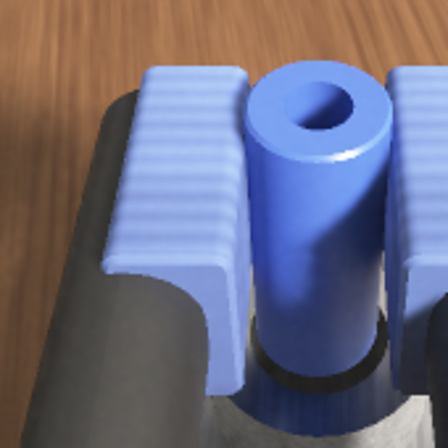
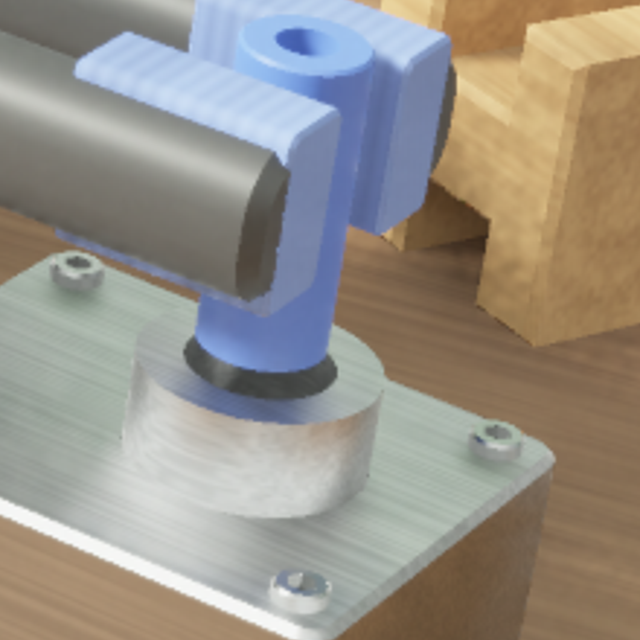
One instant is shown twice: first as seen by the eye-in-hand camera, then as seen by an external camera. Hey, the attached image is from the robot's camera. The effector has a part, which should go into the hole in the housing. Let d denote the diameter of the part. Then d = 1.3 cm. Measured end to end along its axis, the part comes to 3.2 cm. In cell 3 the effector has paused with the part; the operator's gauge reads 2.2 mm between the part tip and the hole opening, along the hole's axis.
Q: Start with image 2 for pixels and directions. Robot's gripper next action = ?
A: It's lined up and straight, so push it straight in.
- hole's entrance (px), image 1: (319, 331)
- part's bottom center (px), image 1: (316, 322)
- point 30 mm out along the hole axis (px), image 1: (320, 133)
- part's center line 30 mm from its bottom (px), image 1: (317, 119)
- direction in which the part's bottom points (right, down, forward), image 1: [0.00, 0.77, 0.63]
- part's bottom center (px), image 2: (261, 339)
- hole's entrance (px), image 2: (260, 361)
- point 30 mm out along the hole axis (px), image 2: (305, 81)
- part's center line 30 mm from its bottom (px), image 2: (305, 58)
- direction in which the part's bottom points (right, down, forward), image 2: [-0.16, 0.85, 0.50]
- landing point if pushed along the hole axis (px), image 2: (258, 359)
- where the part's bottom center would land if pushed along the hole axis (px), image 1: (316, 334)
